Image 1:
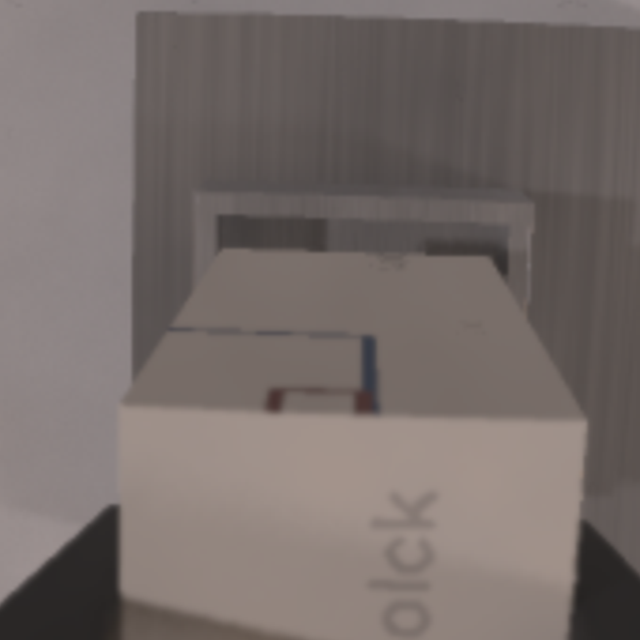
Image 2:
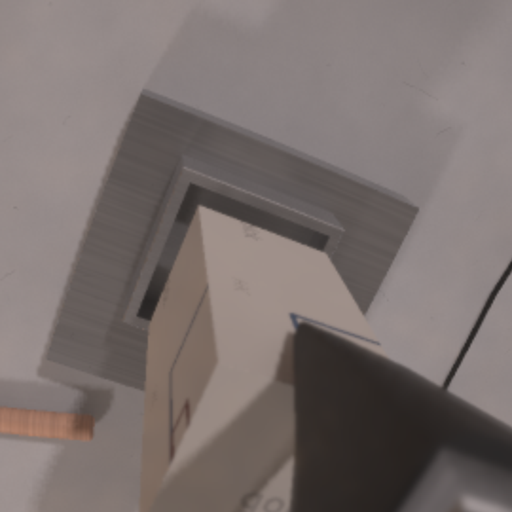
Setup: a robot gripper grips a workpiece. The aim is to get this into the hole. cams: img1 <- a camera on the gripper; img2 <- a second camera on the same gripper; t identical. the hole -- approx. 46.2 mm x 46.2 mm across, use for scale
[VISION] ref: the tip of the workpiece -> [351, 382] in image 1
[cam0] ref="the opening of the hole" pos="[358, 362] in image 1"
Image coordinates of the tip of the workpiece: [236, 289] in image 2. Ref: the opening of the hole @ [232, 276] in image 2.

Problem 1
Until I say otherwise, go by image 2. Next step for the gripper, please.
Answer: It's lined up and straight, so slide it straight in.
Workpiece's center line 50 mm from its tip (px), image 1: [348, 495]
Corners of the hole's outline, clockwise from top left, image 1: [216, 214], [509, 223], [493, 501], [213, 492]
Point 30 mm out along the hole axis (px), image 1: [357, 414]
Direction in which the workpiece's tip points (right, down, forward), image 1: [0.03, -0.13, 0.99]
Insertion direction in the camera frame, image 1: [0.03, -0.12, 0.99]
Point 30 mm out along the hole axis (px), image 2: [242, 320]
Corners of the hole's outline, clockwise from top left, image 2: [190, 182], [330, 236], [269, 359], [136, 316]
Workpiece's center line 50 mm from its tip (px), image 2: [257, 381]
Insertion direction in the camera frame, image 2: [-0.12, -0.36, 0.93]
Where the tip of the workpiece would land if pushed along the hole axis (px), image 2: [232, 273]
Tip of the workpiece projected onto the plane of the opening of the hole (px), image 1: [352, 363]
